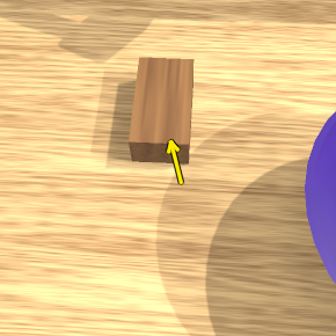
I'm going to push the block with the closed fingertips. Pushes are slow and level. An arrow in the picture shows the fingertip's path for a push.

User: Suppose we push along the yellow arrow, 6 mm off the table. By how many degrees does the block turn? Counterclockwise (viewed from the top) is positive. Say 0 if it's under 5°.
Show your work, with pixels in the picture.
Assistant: The push goes from [181, 182] to [170, 141].
In the picture, it goes mostly up.
The center of mass is at [163, 109]. Projected to the push's height, it's at [163, 114].
The push's line passes through the center of mass.
Pushing up, through the center of mass, slides it with almost no turn.
Answer: 0
